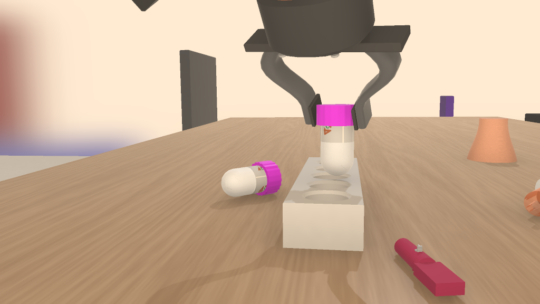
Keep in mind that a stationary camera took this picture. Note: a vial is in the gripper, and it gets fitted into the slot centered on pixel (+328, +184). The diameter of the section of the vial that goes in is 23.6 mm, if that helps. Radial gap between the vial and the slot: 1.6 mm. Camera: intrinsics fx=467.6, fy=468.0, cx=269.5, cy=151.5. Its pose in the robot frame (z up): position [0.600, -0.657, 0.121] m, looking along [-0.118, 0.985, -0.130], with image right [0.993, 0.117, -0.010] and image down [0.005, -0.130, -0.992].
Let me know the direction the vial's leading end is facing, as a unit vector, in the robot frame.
[0.00, 0.00, -1.00]
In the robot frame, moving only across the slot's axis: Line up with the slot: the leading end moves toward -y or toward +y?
-y
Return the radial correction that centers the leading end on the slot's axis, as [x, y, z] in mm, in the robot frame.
[-5.9, -16.2, 0.0]
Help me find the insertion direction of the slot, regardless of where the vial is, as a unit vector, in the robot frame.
[0.00, 0.00, -1.00]
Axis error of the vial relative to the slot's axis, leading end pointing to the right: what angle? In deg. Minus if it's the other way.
0.0
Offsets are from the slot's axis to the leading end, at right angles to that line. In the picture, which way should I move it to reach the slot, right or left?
left
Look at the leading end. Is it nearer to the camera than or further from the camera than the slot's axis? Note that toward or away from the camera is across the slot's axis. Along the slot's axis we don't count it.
Further
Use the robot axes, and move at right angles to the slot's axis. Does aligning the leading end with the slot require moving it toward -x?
Yes
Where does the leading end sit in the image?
(336, 175)
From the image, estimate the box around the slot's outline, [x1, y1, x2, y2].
[309, 180, 348, 188]
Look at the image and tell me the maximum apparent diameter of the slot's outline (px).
39 px
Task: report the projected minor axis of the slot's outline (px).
8 px
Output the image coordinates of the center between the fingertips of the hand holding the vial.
(338, 121)
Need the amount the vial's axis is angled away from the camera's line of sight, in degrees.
79.7°
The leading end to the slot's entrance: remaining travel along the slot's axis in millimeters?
3.5 mm
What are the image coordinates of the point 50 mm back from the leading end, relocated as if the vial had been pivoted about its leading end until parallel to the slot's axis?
(337, 105)
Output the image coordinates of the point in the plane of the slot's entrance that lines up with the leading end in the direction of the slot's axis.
(336, 180)
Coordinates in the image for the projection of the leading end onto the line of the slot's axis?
(328, 179)
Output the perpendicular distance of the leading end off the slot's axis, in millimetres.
17.3 mm
